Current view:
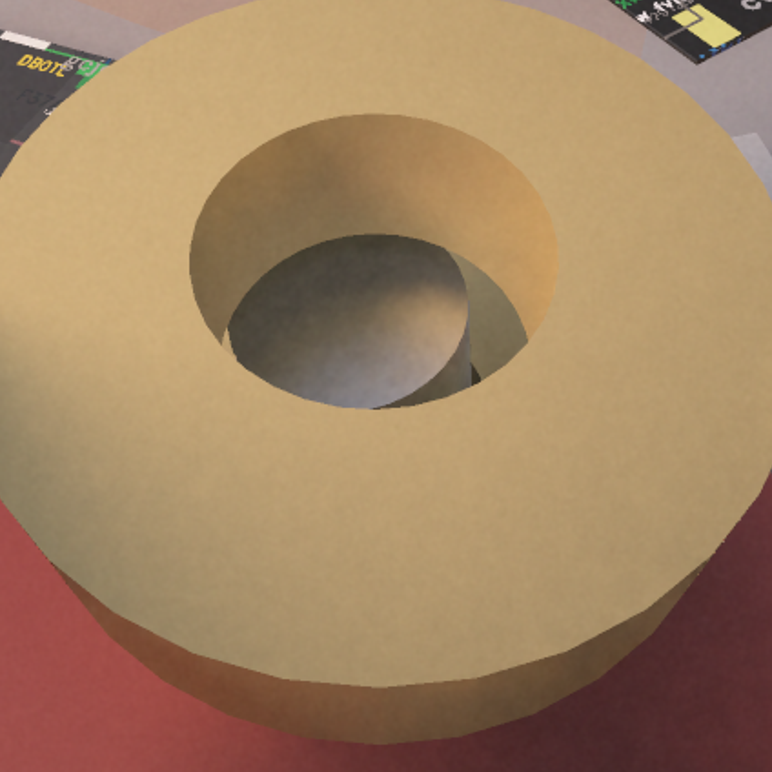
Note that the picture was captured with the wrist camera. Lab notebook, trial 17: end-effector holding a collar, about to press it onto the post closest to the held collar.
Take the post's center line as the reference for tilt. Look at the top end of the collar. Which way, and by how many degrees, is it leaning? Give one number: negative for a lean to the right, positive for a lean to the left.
-5°
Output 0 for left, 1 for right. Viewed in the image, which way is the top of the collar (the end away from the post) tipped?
1
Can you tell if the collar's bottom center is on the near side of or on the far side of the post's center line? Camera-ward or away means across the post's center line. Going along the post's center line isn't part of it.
near side
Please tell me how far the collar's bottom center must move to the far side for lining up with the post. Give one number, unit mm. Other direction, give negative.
+7
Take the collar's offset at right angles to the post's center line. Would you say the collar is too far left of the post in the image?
No
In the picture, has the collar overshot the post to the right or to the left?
It has overshot to the right.
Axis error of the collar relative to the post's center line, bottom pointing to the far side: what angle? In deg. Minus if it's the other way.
+3
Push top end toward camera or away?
away
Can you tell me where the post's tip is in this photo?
(346, 305)
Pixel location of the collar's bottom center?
(374, 356)
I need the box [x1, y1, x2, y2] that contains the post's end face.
[227, 215, 467, 412]
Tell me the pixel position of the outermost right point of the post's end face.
(464, 282)
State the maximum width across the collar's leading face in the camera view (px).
714 px
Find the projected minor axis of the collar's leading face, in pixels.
631 px
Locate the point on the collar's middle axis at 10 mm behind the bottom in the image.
(373, 264)
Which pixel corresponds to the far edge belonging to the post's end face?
(329, 217)
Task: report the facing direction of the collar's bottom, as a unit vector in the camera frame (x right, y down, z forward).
[0.03, 0.62, 0.79]
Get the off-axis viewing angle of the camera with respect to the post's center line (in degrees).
36 degrees
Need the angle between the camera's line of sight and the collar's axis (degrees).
31 degrees
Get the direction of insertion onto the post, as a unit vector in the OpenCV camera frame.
[0.12, 0.64, 0.76]
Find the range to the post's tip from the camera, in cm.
6.9 cm
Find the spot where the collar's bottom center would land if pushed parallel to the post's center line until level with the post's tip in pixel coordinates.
(379, 383)
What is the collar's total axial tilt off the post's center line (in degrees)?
6 degrees
